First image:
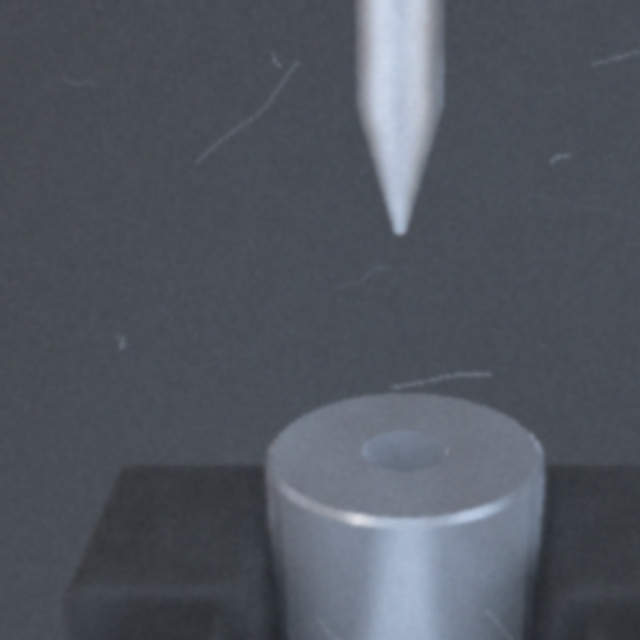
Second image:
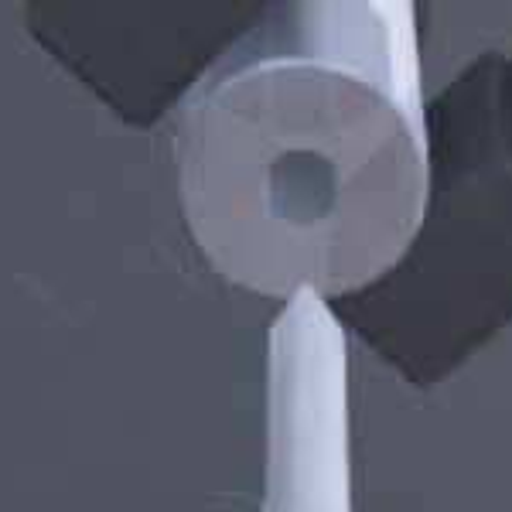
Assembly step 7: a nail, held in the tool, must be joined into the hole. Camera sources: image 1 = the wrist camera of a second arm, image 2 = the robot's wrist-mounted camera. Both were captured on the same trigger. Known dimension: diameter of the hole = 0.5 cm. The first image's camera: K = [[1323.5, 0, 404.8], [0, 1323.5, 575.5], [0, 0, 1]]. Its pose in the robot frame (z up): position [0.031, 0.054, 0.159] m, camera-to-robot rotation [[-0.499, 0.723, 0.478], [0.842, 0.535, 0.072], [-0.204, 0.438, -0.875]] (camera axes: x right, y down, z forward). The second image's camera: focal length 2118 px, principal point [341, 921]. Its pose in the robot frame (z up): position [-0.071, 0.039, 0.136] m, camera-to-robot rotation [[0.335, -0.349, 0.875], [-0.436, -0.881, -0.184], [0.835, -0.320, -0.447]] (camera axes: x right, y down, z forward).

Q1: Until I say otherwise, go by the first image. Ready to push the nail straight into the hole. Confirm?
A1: Yes. It's lined up and straight, so slide it straight in.
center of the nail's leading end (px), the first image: [400, 231]
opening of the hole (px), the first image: [405, 450]
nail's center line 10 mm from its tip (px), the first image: [399, 31]
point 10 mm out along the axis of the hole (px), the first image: [405, 287]
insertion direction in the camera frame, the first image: [0.00, 0.84, 0.55]
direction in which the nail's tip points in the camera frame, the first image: [0.00, 0.84, 0.55]
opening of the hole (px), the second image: [301, 187]
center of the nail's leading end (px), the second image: [305, 289]
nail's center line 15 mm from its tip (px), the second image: [306, 421]
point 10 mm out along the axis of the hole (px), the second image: [301, 261]
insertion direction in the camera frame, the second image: [-0.02, -0.69, 0.72]
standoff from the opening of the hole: 13.1 mm
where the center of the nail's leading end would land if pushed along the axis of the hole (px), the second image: [304, 190]
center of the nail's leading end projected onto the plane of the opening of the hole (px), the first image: [400, 450]
